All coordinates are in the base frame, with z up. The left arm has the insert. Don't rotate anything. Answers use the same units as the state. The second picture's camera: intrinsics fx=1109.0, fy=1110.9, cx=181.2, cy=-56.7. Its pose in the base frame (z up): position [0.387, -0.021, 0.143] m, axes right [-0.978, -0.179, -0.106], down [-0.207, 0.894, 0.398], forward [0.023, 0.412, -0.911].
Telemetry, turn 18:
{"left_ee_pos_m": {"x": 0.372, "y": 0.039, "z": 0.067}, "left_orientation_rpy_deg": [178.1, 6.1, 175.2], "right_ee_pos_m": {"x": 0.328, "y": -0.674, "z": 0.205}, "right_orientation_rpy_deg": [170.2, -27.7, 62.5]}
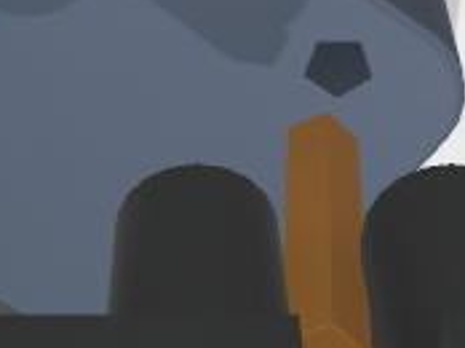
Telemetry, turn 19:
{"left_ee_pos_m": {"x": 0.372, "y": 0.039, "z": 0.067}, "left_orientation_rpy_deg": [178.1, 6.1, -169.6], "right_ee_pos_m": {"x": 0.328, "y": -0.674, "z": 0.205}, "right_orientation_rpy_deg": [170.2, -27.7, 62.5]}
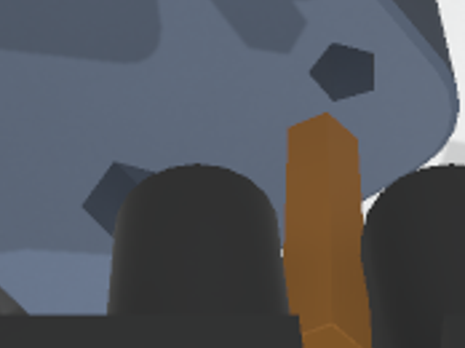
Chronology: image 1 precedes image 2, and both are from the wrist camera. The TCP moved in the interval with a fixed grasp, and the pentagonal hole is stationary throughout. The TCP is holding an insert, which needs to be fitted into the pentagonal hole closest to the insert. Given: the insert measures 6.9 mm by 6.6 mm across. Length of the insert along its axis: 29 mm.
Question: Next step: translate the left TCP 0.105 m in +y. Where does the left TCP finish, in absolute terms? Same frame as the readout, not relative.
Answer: {"x": 0.372, "y": 0.144, "z": 0.067}
